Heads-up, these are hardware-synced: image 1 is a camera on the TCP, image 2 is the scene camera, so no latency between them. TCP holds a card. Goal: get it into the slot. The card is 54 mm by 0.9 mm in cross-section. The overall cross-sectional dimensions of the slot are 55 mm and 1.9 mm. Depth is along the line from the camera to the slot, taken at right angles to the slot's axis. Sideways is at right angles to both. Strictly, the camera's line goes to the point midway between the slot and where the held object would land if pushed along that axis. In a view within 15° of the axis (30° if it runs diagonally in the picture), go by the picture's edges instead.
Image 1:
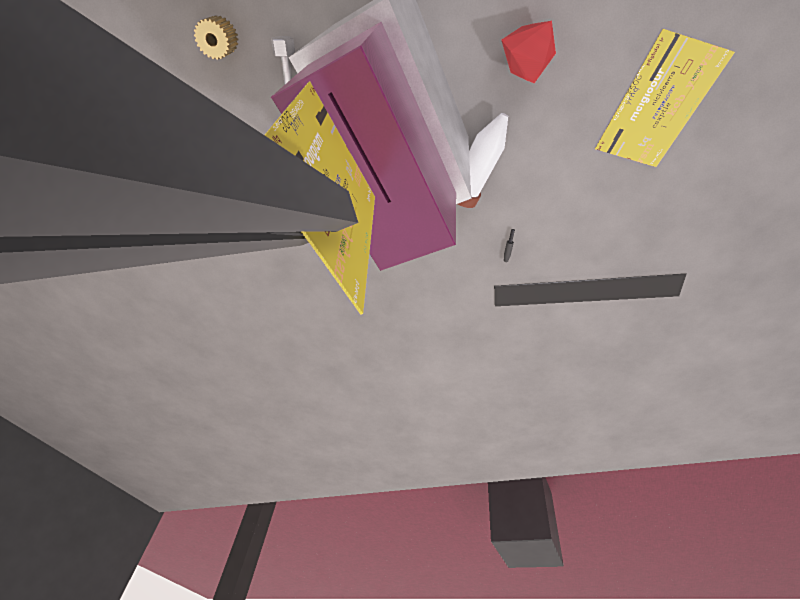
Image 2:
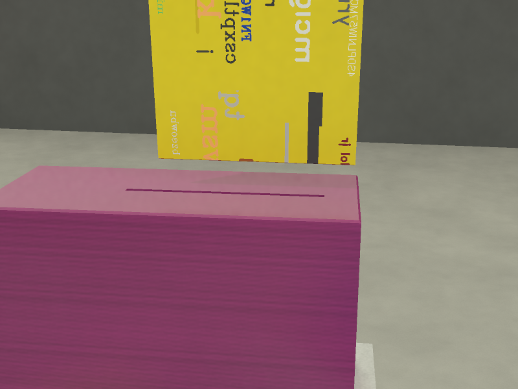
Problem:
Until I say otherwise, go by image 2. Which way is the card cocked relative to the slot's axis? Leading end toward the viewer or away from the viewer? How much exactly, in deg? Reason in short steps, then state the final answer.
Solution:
If it were straight, the card would be seen about 77° from end-on
It's seen about 69° from end-on
Its tail end leans 77 - 69 = 8° toward the viewer, so its leading end points away from the viewer
Answer: away, 8°
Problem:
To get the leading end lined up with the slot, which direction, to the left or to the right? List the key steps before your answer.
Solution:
Leading end at [255, 161], slot at [223, 192]
Gap along the axis ≈ 8.5 mm
Pushed straight in, it lands at [255, 191]
Its miss has a component of 31.7 px to the right
Scale that way ≈ 3.63 px/mm
Offset = 31.7 / 3.63 = 8.7 mm
Answer: left
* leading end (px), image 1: [344, 144]
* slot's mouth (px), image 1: [362, 152]
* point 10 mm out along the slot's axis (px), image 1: [358, 161]
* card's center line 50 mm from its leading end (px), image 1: [329, 191]
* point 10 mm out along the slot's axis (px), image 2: [223, 157]
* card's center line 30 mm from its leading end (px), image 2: [254, 51]
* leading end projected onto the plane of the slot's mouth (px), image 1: [348, 136]
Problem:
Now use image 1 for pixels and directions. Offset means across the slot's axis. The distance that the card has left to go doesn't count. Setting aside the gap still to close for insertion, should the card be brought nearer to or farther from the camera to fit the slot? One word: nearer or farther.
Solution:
farther
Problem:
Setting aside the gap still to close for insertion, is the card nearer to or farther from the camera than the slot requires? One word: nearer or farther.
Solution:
nearer
